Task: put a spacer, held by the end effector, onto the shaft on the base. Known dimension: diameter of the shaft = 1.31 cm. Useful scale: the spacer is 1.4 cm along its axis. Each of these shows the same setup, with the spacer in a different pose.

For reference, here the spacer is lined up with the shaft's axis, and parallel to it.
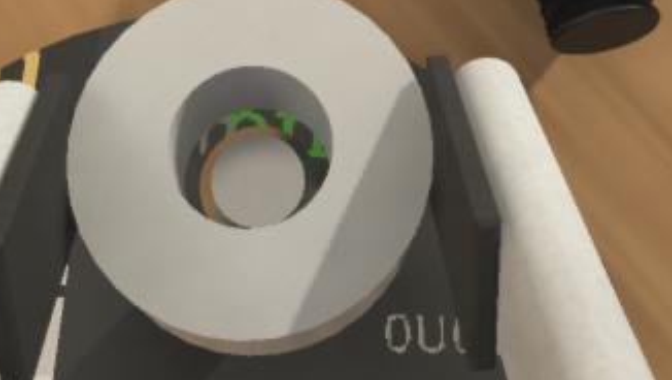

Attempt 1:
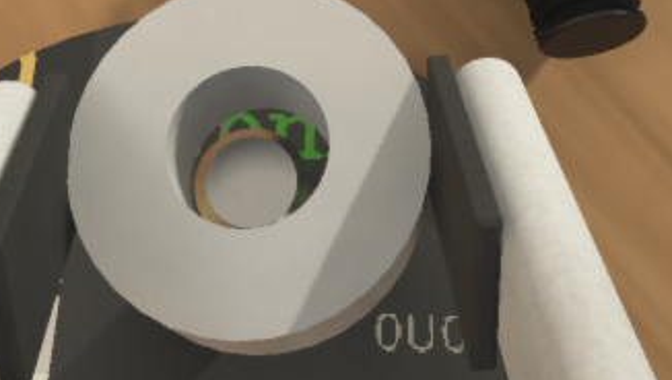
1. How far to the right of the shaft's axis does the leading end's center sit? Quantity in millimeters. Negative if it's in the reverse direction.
1.5

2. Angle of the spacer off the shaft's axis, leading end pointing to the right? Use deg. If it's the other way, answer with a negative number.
4

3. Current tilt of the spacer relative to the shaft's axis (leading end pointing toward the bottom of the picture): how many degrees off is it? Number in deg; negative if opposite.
0
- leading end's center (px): (263,179)
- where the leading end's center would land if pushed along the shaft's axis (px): (264,185)

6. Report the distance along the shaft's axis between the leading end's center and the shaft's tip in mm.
Unclear from nearly end-on: about 1 to 13 mm. A side view would help.

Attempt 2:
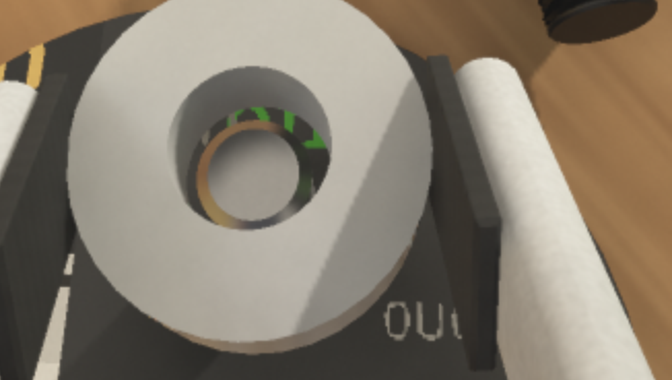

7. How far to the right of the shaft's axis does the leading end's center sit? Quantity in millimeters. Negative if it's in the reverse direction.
0.9

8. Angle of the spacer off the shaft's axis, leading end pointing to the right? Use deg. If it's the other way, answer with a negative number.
0

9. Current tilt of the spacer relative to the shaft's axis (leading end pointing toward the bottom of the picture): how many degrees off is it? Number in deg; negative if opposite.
0
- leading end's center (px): (260,178)
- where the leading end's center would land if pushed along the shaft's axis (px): (261,181)

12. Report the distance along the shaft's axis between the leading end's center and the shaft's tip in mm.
Unclear from nearly end-on: about 0 to 12 mm. A side view would help.

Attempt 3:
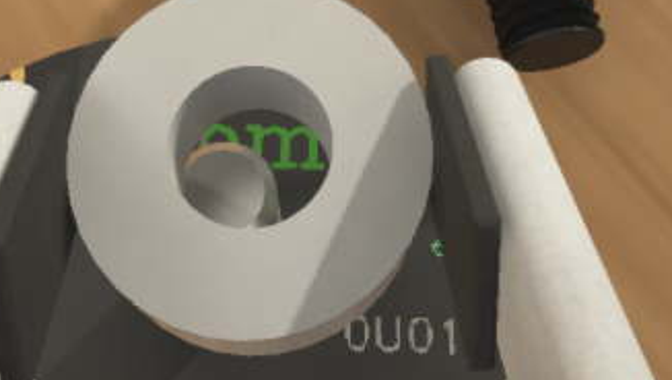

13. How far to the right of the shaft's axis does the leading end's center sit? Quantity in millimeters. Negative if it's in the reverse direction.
4.9

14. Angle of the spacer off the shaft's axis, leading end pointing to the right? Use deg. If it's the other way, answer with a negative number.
0

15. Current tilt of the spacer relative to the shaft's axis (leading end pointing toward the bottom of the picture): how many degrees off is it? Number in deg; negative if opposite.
0
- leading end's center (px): (257,180)
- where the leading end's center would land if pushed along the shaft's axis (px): (262,201)

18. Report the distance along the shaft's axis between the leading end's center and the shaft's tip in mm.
Unclear from nearly end-on: about 8 to 21 mm. A side view would help.

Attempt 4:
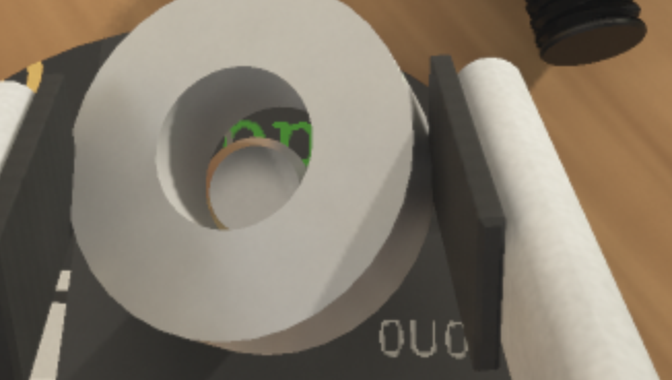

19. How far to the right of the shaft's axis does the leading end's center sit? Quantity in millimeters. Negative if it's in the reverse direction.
2.5

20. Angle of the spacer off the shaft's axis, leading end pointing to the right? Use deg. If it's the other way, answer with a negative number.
15

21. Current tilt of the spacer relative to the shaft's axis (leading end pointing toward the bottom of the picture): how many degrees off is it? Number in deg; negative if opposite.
-1
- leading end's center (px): (275,178)
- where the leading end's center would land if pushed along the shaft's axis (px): (276,189)

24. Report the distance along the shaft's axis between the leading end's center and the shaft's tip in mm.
Unclear from nearly end-on: about 3 to 16 mm. A side view would help.

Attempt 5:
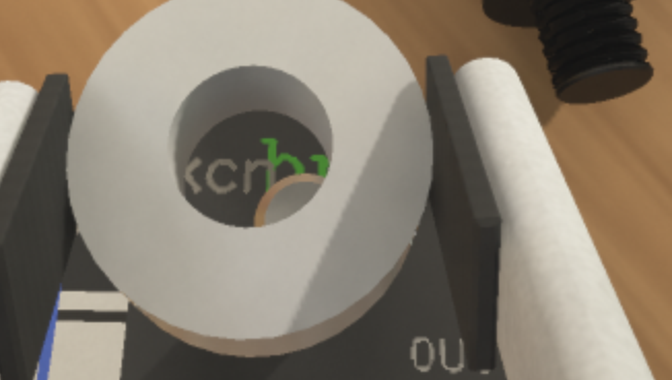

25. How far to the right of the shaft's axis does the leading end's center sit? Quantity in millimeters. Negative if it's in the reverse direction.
-4.9

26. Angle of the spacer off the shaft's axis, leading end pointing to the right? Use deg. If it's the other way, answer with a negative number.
0

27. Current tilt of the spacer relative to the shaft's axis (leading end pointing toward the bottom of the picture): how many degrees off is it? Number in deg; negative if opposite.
0
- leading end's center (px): (258,181)
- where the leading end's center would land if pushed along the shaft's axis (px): (266,223)

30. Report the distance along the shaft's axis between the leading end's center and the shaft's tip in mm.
Unclear from nearly end-on: about 18 to 32 mm. A side view would help.

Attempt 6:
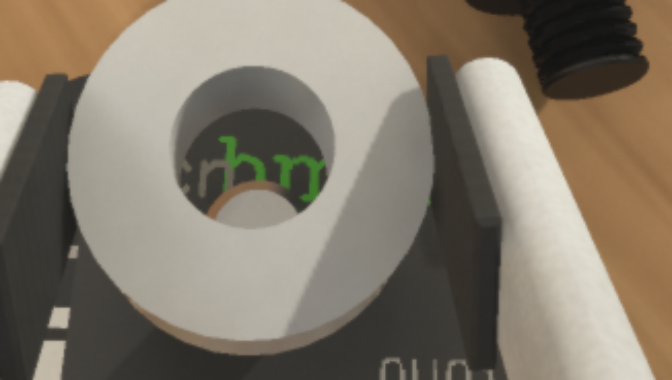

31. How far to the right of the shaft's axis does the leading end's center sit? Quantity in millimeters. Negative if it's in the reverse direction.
-0.2

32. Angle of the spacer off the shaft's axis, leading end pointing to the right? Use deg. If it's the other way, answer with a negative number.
-2

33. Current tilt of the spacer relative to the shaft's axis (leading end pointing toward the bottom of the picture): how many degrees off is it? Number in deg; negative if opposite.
0
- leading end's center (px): (254,179)
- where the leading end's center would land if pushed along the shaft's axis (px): (256,193)

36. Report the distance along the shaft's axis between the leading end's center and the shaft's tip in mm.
Unclear from nearly end-on: about 4 to 17 mm. A side view would help.

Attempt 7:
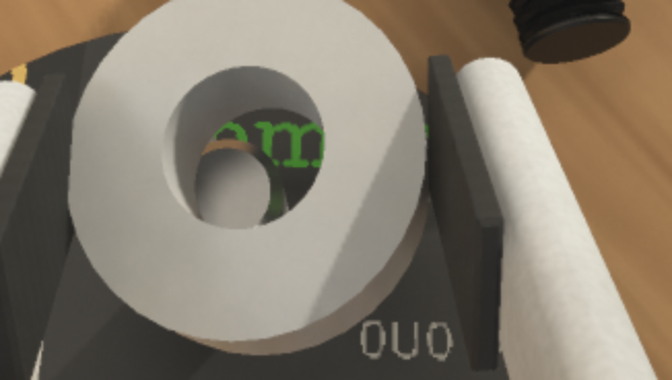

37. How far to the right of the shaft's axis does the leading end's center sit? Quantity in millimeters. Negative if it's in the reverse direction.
5.1

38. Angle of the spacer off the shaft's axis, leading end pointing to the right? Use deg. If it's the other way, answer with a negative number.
6

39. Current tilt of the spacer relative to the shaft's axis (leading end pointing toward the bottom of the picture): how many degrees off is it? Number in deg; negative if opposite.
0
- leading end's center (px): (267,179)
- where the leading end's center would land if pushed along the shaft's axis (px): (269,188)
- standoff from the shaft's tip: 3.9 mm
